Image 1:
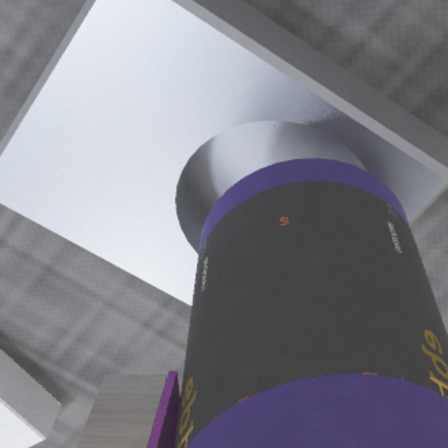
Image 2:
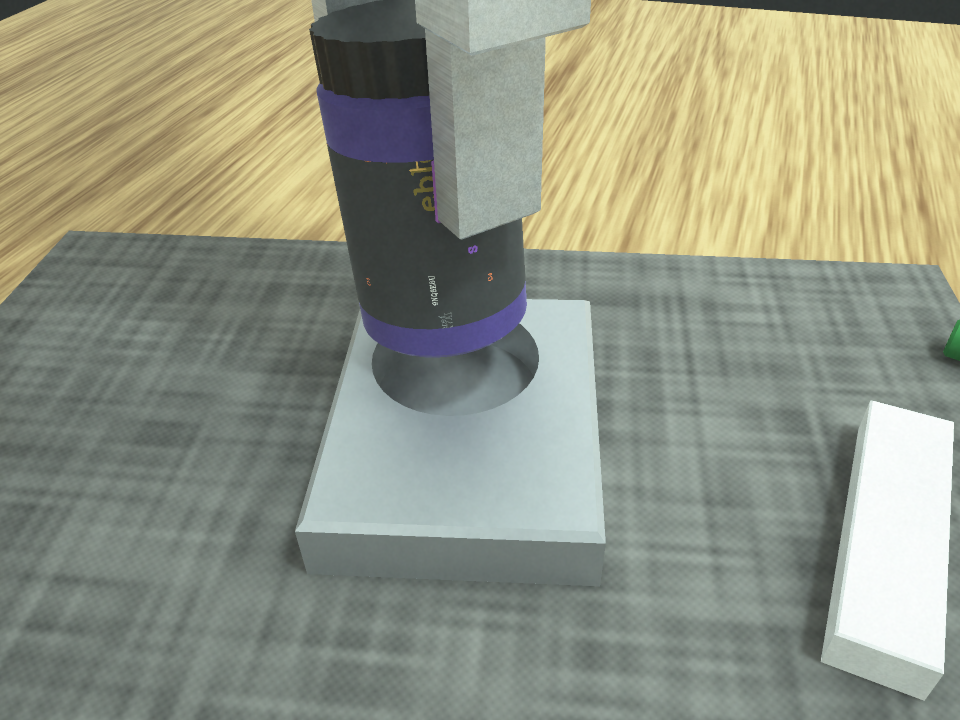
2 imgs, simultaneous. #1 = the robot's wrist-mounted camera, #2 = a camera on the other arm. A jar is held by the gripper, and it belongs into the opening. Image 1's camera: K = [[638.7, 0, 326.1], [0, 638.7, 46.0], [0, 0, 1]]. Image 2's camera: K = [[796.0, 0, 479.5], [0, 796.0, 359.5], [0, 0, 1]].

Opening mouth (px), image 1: (275, 209)
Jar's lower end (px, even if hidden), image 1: (305, 242)
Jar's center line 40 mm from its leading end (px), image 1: (322, 396)
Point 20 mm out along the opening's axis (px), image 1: (267, 266)
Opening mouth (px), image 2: (455, 356)
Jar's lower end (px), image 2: (445, 313)
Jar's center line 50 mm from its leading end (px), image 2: (424, 148)
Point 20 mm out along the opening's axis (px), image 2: (452, 301)
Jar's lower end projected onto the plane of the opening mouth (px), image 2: (447, 340)
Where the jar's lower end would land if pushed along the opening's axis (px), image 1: (307, 215)

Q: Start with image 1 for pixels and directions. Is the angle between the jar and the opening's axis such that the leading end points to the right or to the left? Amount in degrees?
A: Left, 7°

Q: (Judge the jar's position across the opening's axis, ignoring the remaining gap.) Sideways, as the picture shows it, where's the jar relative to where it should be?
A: Too far right

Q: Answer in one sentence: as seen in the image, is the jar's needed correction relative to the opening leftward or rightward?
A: Its needed correction is leftward.
